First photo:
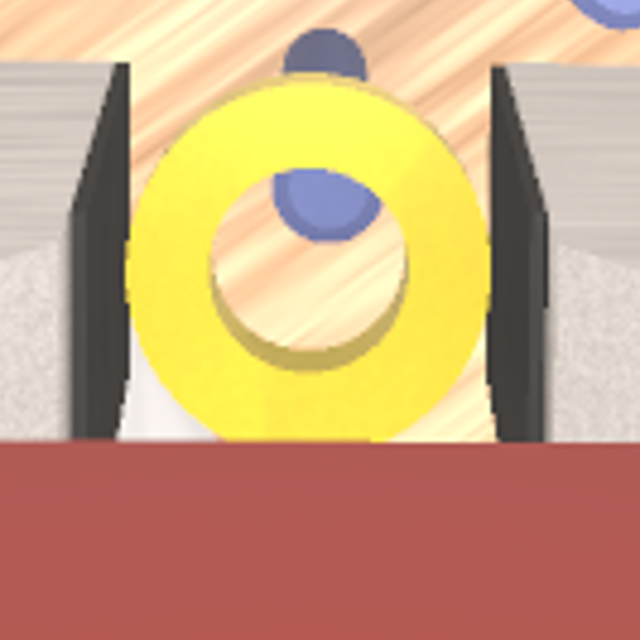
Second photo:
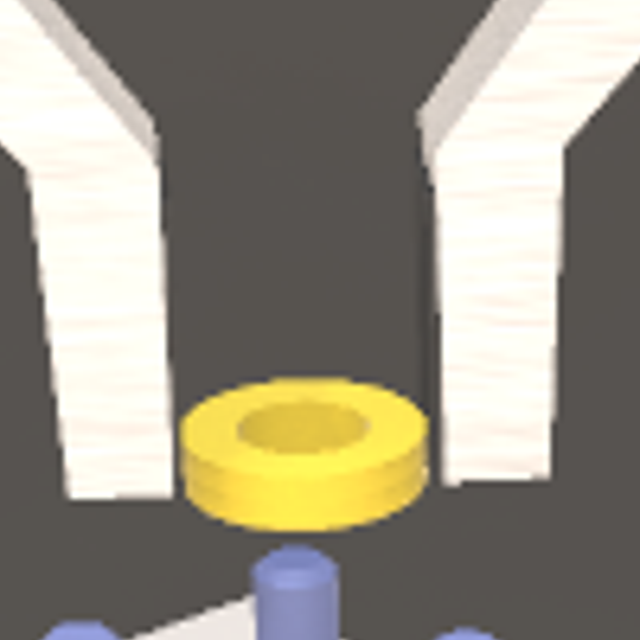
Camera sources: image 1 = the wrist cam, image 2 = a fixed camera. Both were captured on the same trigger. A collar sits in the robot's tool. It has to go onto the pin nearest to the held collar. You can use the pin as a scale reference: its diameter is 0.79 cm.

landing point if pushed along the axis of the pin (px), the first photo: (309, 230)
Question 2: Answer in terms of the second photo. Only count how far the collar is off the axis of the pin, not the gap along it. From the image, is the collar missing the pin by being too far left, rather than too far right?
No
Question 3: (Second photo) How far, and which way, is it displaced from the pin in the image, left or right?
1.2 mm right
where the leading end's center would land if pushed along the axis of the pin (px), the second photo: (307, 545)
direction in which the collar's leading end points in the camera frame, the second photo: [0.01, 0.87, 0.50]
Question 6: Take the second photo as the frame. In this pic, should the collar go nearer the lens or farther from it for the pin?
Nearer
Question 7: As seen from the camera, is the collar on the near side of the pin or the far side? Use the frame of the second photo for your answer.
far
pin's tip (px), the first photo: (328, 188)
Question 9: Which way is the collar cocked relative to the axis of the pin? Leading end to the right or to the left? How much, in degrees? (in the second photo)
0.0°
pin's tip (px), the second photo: (294, 558)
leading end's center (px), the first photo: (308, 250)
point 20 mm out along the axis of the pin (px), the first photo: (331, 252)
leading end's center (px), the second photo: (304, 481)
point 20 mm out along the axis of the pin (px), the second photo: (287, 358)
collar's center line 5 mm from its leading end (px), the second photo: (303, 432)
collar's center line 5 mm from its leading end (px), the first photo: (308, 268)
